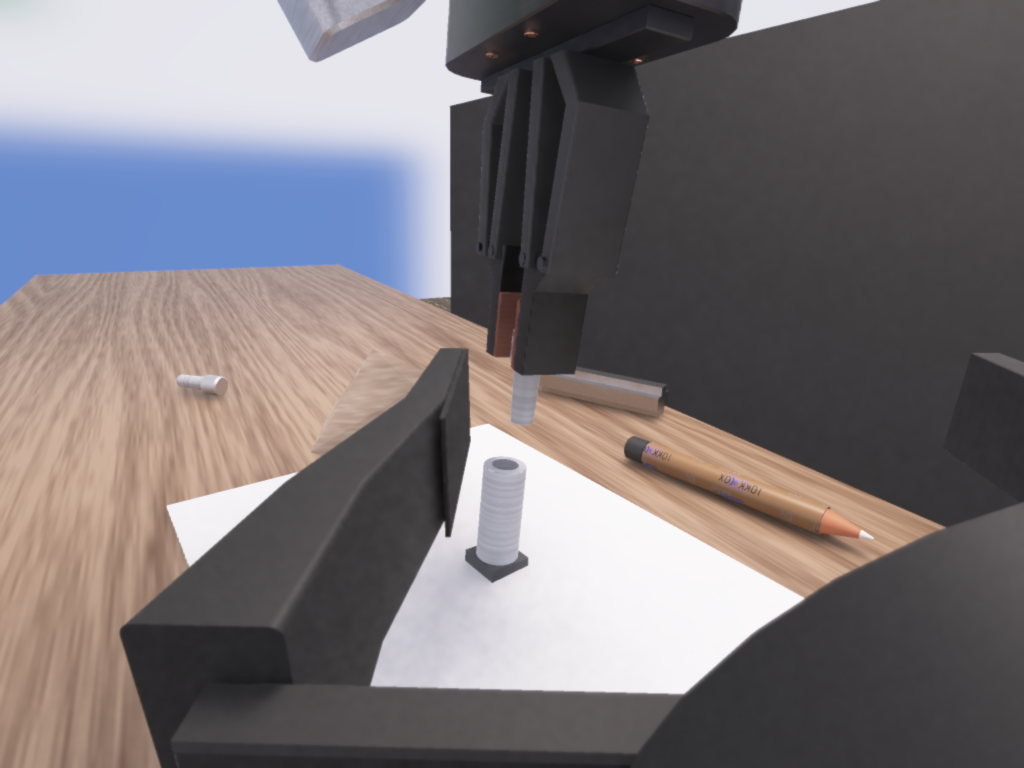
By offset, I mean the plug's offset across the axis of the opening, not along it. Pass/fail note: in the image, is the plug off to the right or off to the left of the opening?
Off to the right
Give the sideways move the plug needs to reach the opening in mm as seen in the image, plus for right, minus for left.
-5.4 mm
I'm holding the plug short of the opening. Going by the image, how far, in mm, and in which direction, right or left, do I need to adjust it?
5.4 mm, left
